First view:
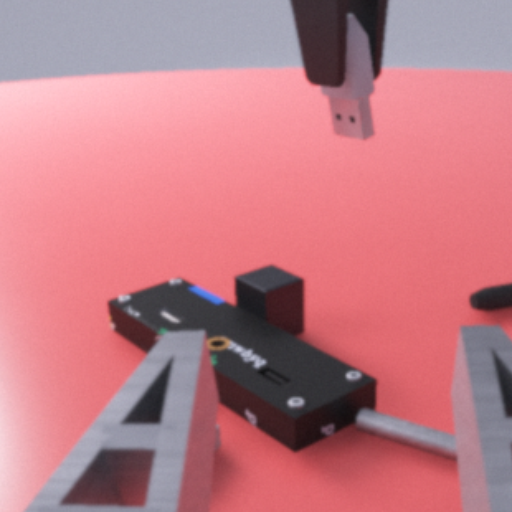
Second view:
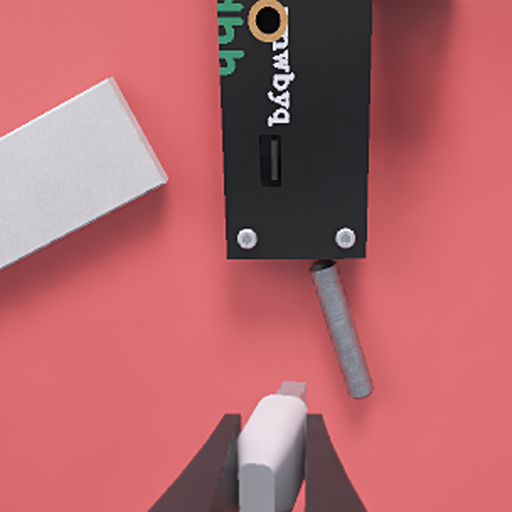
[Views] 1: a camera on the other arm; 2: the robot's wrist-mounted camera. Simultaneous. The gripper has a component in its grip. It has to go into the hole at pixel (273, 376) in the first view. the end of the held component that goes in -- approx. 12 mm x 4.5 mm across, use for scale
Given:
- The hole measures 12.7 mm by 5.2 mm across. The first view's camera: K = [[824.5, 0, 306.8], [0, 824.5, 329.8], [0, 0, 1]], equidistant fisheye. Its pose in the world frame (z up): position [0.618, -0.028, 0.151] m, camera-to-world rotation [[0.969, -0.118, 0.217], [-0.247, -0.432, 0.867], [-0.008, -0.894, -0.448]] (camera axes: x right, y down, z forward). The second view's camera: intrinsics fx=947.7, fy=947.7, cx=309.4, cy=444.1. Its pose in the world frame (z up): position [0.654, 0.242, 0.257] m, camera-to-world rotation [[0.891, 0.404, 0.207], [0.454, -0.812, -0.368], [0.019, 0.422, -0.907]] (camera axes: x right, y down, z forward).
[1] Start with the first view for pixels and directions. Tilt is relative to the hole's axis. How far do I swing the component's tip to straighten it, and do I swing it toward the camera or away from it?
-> 5°, toward the camera
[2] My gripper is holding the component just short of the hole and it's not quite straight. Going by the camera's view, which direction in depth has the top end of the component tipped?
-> Toward the camera
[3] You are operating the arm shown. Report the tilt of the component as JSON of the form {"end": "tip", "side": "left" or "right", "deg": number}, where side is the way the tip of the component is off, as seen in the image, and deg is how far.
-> {"end": "tip", "side": "right", "deg": 9}
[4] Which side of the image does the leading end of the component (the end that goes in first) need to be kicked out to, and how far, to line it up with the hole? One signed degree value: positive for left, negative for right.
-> 9°
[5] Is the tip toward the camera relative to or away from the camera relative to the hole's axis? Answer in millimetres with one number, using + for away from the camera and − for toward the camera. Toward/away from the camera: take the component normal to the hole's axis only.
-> -20
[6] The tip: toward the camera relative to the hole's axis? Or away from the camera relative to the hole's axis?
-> toward
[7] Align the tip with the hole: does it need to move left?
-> yes
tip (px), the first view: (354, 135)
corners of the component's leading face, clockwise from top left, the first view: (333, 134), (344, 129), (375, 135), (364, 141)
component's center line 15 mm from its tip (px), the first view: (346, 83)
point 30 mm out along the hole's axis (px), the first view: (270, 294)
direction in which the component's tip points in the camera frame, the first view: [0.16, 0.84, 0.52]
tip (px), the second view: (295, 412)
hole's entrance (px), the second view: (270, 161)
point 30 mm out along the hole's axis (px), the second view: (268, 181)
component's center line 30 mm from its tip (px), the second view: (261, 483)
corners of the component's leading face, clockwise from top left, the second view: (282, 380), (307, 382), (307, 444), (283, 442)
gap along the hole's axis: 86 mm
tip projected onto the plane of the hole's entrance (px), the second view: (293, 284)
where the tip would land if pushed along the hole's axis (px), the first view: (350, 407)
